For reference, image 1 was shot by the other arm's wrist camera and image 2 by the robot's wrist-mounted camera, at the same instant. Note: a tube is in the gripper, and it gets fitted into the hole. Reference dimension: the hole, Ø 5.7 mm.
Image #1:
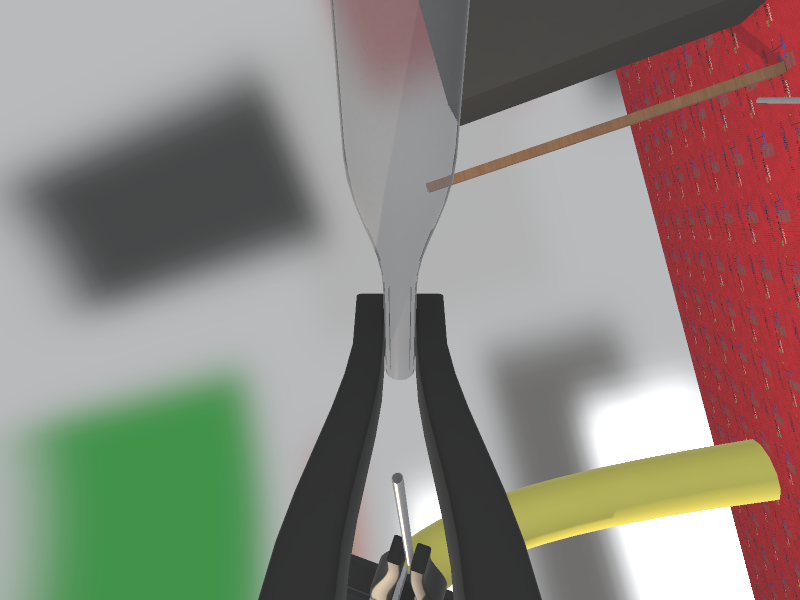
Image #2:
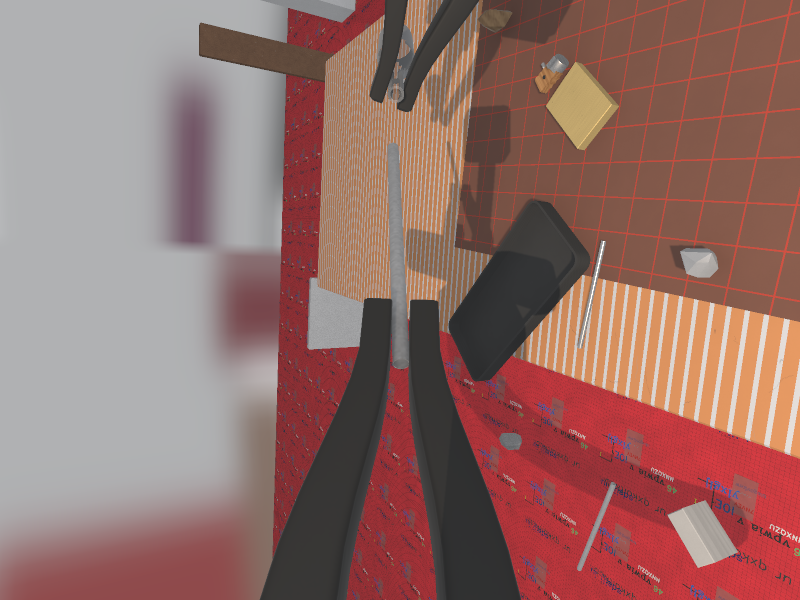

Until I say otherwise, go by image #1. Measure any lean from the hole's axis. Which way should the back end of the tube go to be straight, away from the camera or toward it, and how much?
Toward the camera, 5.9 degrees.
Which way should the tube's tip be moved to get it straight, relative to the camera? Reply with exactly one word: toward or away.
away
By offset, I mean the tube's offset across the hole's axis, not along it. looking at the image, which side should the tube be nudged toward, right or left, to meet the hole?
right
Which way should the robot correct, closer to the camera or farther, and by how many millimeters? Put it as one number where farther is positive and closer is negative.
-1 mm
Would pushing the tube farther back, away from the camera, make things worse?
Yes
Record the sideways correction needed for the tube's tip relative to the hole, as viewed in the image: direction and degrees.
Right, 3.5°
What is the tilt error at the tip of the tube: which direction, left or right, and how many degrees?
Left, 3.5°
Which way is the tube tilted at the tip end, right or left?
Left
